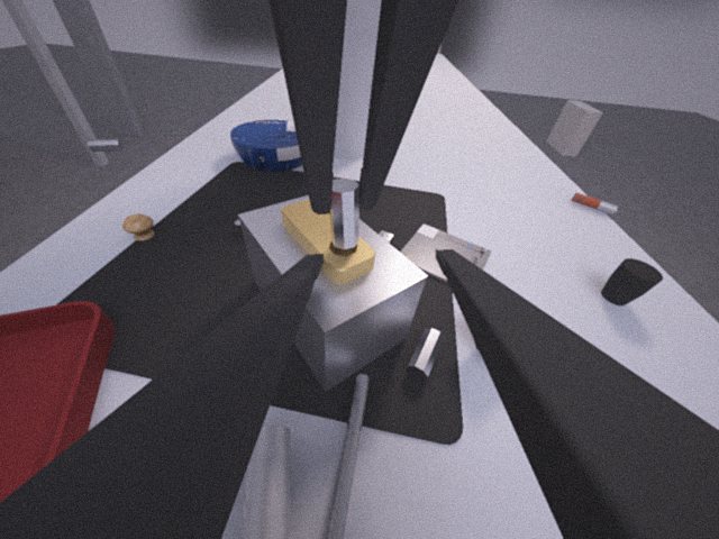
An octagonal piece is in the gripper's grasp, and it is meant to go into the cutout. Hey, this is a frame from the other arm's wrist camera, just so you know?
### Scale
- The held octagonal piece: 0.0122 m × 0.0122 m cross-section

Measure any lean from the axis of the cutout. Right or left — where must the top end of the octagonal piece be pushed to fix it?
It must be pushed to the right.
